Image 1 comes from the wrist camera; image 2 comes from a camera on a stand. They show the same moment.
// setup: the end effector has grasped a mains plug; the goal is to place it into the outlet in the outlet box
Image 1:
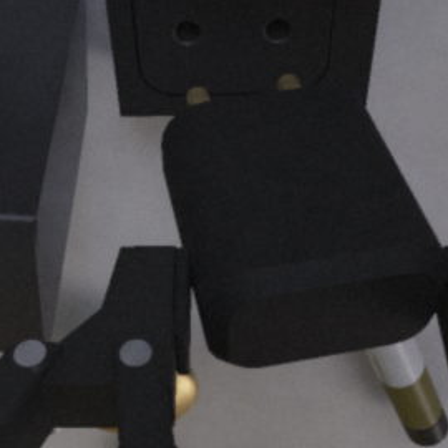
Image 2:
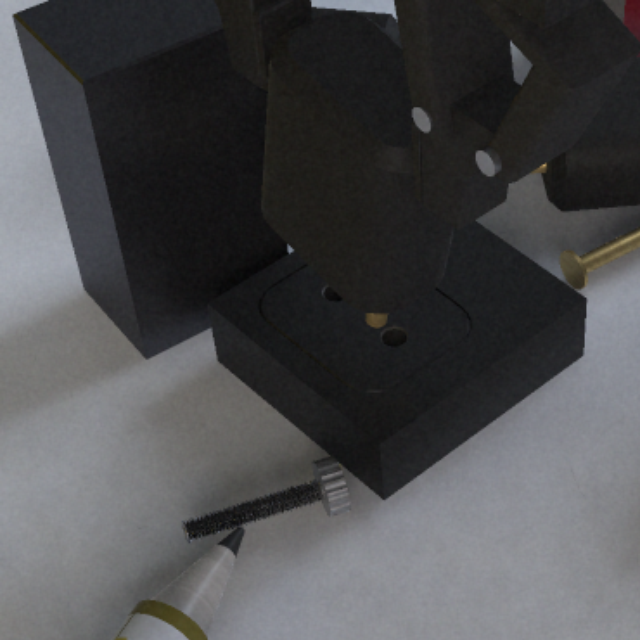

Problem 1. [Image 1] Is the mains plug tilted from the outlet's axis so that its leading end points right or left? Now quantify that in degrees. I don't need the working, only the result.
11.9 degrees left
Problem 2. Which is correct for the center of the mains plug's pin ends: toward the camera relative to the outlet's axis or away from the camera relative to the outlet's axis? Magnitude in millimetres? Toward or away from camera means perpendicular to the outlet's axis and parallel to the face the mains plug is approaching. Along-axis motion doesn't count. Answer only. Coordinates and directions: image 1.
5.7 mm away
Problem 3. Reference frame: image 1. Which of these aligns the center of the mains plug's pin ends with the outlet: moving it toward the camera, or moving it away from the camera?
Toward
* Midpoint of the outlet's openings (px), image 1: [232, 31]
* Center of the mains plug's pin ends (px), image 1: [241, 87]
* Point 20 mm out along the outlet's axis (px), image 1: [234, 90]
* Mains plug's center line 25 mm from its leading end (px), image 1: [272, 167]
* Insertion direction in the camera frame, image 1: [0.02, -0.73, 0.68]
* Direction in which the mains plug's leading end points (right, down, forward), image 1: [-0.18, -0.70, 0.69]
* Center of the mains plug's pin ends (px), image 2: [346, 290]
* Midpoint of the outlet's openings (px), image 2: [364, 313]
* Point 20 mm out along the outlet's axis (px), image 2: [358, 245]
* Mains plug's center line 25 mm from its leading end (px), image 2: [356, 213]
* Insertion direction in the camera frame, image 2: [-0.03, 0.66, 0.75]
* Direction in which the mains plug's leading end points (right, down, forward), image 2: [-0.19, 0.54, 0.82]
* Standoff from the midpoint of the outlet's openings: 11.8 mm
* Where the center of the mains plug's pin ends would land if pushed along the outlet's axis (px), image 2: [349, 330]
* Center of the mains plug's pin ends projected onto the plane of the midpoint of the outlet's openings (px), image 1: [240, 54]
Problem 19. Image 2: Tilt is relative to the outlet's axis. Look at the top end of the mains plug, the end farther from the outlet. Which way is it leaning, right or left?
Right
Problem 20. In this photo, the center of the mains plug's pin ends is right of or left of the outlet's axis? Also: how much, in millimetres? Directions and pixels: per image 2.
3.4 mm left
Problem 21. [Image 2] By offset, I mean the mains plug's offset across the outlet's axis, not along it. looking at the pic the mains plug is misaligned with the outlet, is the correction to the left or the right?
to the right
